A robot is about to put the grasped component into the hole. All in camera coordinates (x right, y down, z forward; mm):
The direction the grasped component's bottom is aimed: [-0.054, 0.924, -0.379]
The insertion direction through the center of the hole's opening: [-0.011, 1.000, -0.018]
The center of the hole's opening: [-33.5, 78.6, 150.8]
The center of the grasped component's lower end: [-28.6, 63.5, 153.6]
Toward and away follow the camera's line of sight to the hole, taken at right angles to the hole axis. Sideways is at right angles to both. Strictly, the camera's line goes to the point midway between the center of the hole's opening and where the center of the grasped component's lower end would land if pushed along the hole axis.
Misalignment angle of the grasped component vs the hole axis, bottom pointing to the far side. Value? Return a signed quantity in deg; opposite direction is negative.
-20
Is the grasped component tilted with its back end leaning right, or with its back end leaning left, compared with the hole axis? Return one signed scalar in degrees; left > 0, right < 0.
-6
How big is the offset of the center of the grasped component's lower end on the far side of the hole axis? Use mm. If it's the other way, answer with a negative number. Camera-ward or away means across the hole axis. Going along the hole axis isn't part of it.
+1.5
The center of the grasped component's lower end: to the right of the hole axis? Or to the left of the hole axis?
Right
